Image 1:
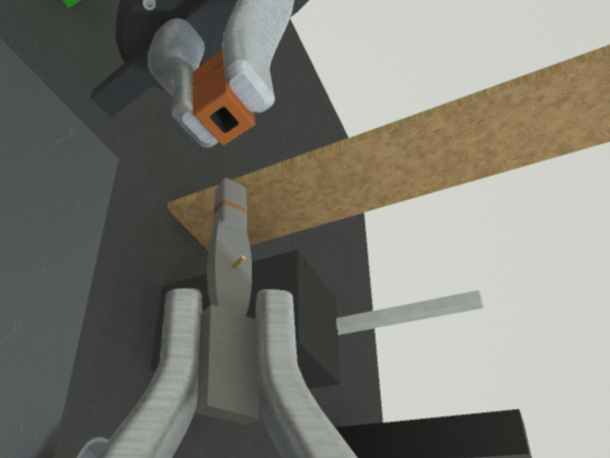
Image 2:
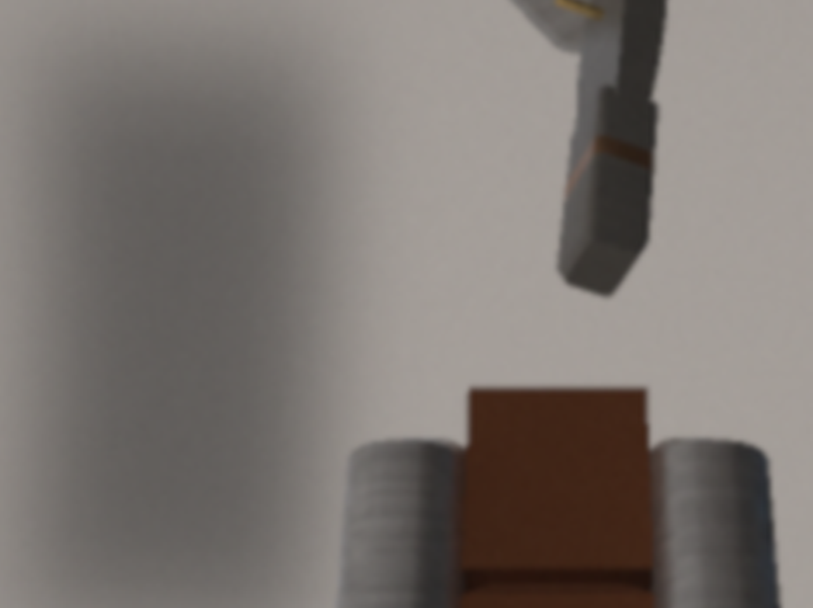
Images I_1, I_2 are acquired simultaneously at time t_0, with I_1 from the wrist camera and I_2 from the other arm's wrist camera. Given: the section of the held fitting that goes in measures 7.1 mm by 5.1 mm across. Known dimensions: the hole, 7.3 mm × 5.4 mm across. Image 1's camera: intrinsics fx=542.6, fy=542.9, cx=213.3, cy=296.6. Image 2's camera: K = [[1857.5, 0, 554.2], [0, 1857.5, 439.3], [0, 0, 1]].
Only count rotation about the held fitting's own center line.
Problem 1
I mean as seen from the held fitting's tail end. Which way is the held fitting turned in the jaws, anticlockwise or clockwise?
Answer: clockwise
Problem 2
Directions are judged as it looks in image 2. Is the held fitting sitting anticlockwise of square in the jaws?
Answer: yes
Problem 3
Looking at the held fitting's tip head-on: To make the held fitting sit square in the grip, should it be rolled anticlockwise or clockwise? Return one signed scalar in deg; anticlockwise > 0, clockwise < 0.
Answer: -31
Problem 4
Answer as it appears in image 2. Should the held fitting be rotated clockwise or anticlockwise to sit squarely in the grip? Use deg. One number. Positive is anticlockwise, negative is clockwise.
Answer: -31
